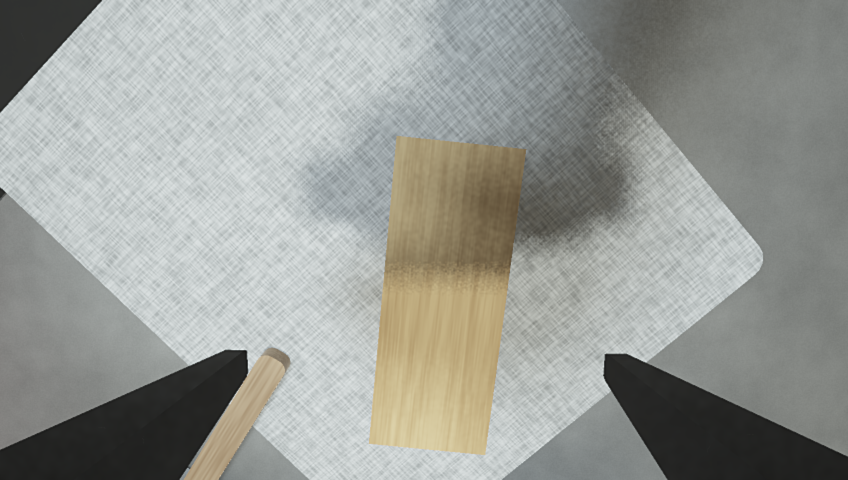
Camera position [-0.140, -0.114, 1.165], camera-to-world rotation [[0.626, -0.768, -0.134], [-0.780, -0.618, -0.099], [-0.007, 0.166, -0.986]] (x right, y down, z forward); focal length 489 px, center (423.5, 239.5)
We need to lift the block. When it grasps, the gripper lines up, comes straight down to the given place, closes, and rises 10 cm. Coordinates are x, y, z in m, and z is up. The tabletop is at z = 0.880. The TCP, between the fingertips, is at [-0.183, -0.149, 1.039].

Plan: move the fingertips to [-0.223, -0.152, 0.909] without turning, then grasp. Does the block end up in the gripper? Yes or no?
No

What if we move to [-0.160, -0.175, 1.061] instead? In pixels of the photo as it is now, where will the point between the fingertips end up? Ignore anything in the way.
[582, 397]

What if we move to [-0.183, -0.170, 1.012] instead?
[475, 367]

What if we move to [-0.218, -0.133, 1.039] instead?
[304, 420]

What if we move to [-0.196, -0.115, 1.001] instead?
[326, 285]

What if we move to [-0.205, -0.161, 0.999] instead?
[414, 381]

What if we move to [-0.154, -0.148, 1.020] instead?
[485, 263]

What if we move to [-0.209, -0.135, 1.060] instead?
[312, 447]

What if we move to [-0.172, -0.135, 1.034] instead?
[413, 296]
